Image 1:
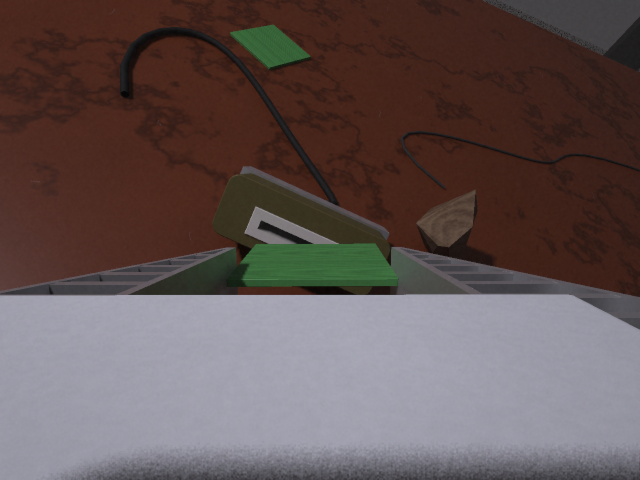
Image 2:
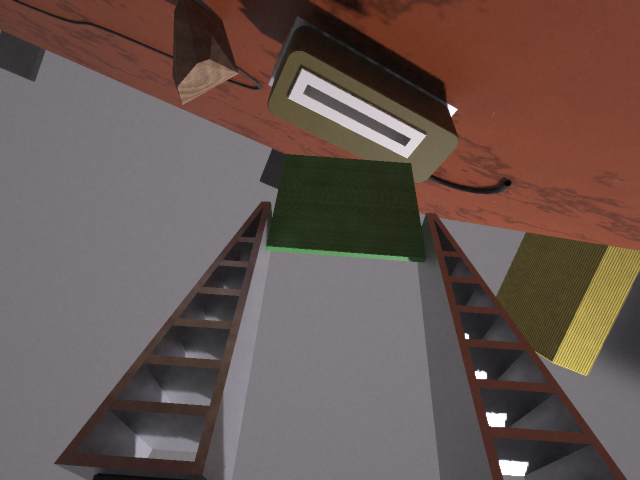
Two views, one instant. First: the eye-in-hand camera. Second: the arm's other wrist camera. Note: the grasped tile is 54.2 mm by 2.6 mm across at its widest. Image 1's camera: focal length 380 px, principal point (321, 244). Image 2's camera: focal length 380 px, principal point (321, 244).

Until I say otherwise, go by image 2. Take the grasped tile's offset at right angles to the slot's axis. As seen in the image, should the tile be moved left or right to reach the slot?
Right
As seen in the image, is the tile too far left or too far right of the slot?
Too far left
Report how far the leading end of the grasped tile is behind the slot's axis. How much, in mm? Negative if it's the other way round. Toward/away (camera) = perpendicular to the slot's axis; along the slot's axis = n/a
5.3
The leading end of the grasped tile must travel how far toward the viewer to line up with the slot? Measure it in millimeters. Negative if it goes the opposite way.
5.3
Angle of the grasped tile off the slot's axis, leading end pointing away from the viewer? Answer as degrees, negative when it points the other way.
0
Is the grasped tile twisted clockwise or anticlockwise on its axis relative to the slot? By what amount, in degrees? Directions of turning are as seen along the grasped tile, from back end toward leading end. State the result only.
25° anticlockwise
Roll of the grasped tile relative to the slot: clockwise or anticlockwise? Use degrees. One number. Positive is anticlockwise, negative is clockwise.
25
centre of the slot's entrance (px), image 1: (308, 246)
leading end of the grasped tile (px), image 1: (315, 246)
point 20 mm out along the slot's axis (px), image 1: (306, 255)
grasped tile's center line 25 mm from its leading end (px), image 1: (314, 260)
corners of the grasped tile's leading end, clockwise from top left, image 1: (255, 244), (375, 243), (375, 249), (256, 249)
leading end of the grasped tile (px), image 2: (348, 160)
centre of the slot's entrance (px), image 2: (359, 117)
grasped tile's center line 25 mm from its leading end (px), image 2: (347, 198)
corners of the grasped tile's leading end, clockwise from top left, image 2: (286, 153), (411, 162), (409, 167), (286, 158)
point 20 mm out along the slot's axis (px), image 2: (360, 140)
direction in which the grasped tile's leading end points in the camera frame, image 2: [0.06, -0.74, 0.67]
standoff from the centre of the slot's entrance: 27.1 mm
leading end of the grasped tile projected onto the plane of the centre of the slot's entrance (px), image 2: (348, 127)
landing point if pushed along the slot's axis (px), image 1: (317, 235)
